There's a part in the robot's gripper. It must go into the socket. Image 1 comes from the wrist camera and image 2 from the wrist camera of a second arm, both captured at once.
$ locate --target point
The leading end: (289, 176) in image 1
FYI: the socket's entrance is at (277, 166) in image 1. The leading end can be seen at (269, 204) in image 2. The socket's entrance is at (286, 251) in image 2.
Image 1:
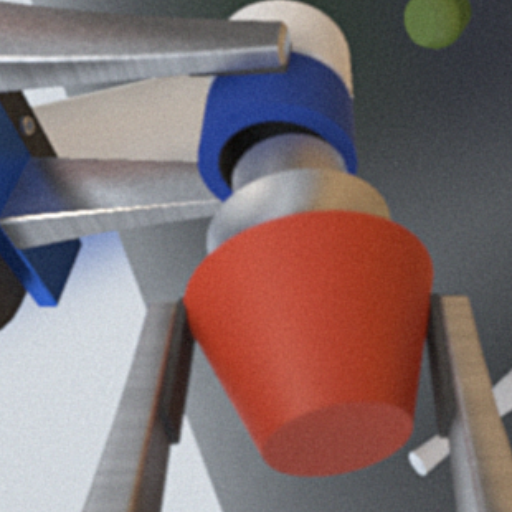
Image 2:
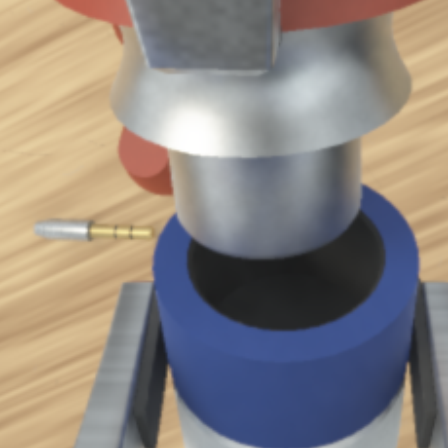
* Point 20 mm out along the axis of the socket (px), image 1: (275, 242)
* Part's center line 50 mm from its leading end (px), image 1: (332, 408)
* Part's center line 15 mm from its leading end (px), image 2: (262, 93)
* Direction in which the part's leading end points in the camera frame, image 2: [0.02, 0.86, 0.51]
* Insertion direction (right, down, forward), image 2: [0.00, 0.78, 0.63]
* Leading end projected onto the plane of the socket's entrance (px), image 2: (270, 236)
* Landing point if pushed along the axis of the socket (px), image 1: (289, 157)
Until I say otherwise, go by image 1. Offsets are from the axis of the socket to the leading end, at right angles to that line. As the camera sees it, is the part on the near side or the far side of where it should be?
the near side
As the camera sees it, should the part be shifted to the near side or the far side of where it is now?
the far side
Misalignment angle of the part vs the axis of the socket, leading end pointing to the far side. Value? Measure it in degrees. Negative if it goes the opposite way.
3
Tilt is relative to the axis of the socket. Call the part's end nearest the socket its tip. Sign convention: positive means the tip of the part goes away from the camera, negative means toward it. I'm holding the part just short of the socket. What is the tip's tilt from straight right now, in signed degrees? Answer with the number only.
3
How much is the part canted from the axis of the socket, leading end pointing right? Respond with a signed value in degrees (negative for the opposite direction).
-8
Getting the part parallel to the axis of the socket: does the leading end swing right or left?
Right
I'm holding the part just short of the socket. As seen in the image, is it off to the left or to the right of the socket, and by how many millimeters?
To the right, 2 mm
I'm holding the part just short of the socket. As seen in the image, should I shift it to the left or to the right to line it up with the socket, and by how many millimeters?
To the left, 2 mm
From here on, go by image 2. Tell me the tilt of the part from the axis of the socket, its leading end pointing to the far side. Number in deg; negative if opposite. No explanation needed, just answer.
-8
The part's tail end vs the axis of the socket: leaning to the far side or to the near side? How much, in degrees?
Far side, 8 degrees
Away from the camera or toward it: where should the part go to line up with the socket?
Toward it
